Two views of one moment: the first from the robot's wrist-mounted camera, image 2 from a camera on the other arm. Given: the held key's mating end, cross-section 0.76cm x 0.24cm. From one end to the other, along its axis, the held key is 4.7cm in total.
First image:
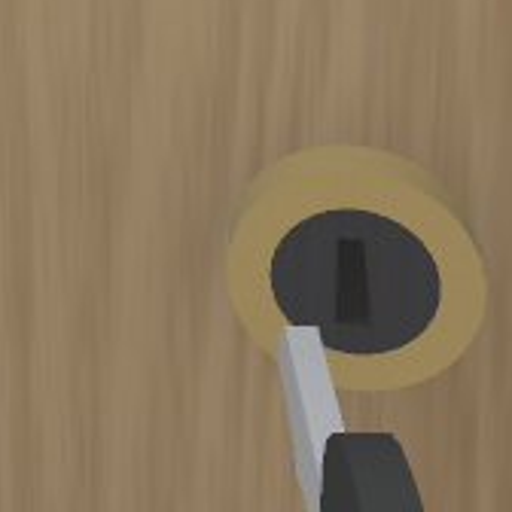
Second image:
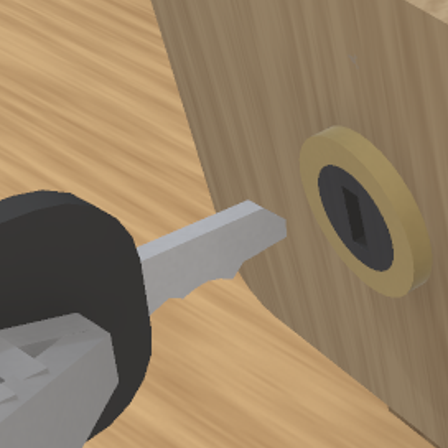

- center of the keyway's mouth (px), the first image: (354, 282)
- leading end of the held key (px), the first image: (294, 347)
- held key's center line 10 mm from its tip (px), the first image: (319, 453)
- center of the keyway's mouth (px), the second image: (355, 219)
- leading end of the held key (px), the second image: (278, 224)
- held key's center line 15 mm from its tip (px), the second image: (170, 273)
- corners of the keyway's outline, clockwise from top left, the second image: (341, 185), (357, 196), (368, 252), (353, 241)
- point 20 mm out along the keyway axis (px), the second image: (205, 300)
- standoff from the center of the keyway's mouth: 7.0 mm
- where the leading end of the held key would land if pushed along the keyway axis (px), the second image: (328, 198)
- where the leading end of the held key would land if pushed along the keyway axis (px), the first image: (291, 271)

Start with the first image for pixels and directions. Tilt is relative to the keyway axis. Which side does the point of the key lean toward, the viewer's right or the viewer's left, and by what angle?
The viewer's left, 9°

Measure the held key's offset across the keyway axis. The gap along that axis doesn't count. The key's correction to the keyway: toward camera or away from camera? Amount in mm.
Away from camera, 0.7 mm.

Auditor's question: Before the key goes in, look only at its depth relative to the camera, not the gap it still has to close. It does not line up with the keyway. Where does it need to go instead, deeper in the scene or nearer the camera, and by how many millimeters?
Deeper in the scene, 0.7 mm

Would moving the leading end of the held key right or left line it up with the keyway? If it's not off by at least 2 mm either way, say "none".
right

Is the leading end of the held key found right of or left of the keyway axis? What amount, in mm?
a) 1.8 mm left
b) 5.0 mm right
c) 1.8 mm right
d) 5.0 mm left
d

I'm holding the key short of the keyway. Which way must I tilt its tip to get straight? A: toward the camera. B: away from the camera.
A

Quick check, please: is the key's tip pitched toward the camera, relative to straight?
No

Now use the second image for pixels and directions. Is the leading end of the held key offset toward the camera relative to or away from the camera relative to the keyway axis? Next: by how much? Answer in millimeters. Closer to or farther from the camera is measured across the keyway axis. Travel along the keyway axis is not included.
3.6 mm away
